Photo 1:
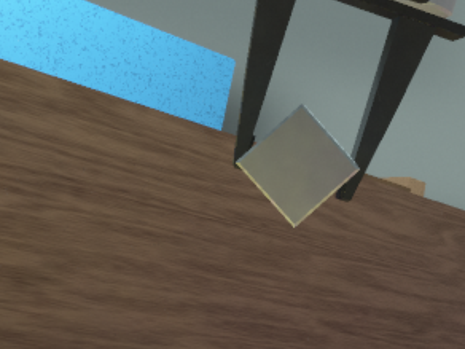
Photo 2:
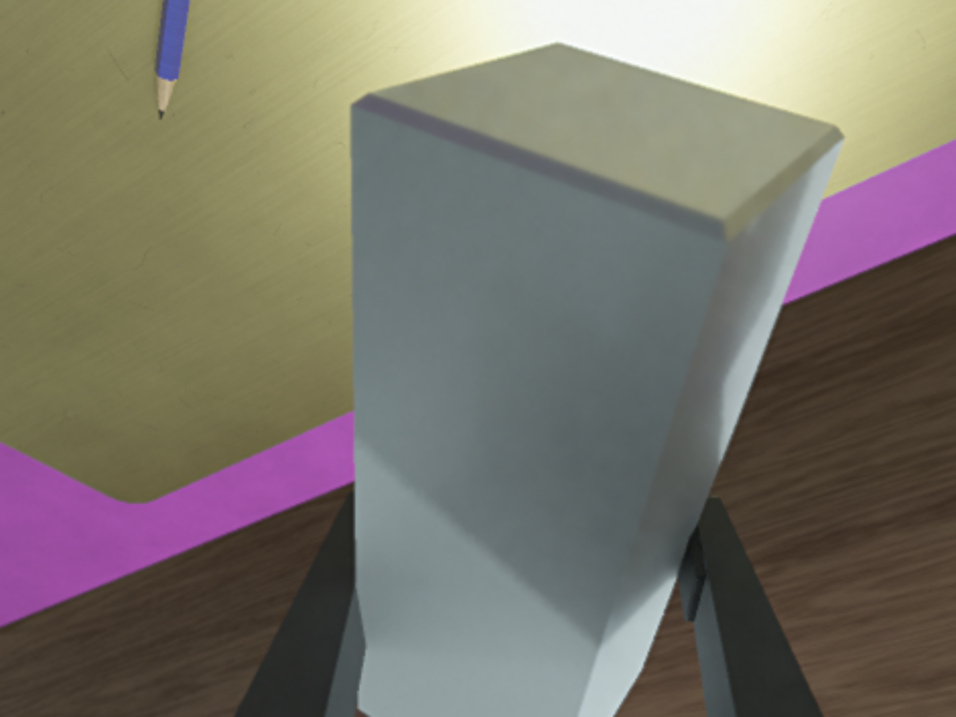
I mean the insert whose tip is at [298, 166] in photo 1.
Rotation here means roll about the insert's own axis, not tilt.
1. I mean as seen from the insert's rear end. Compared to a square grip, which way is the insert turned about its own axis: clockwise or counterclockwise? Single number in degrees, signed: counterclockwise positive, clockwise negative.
+31
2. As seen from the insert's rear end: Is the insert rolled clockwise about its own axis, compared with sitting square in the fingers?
no
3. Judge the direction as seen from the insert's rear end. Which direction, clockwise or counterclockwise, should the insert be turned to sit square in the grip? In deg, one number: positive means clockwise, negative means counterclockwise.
+31
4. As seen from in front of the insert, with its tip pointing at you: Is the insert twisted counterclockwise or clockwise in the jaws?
clockwise
